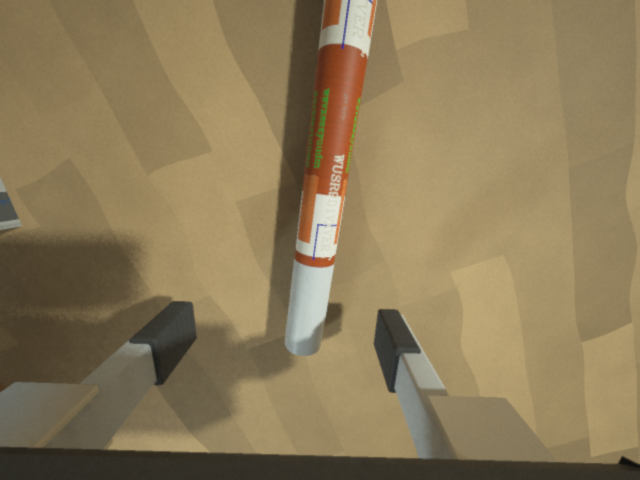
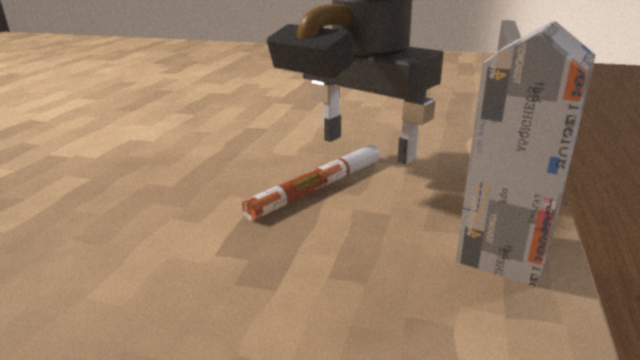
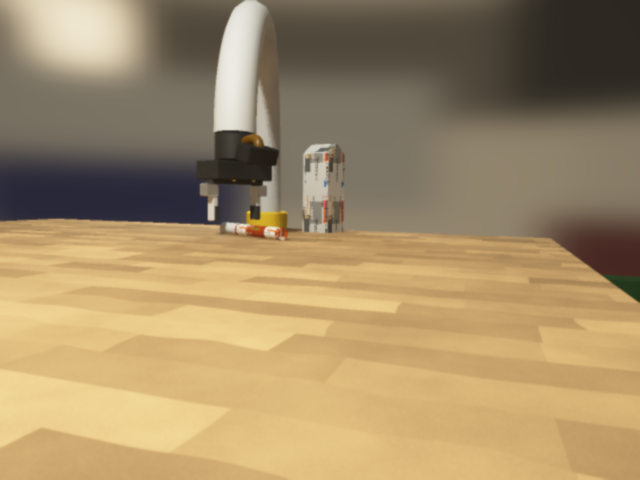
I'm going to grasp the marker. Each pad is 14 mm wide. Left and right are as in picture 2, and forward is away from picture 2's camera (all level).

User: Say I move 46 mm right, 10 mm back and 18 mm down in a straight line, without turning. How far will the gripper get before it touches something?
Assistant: About 24 mm
